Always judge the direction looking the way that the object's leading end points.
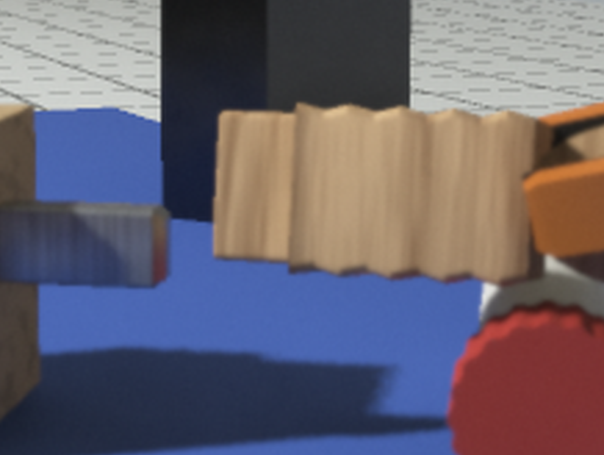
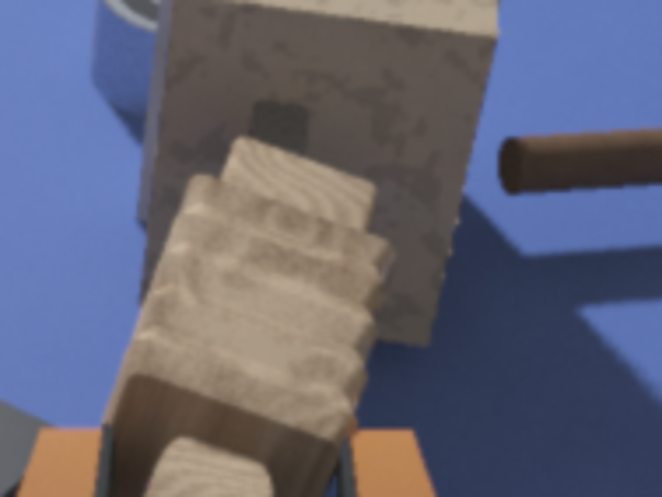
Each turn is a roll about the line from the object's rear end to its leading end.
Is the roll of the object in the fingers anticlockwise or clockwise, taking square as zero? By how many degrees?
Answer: Clockwise, 17°

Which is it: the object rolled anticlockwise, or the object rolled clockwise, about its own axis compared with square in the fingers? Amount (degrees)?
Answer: Clockwise, 17°
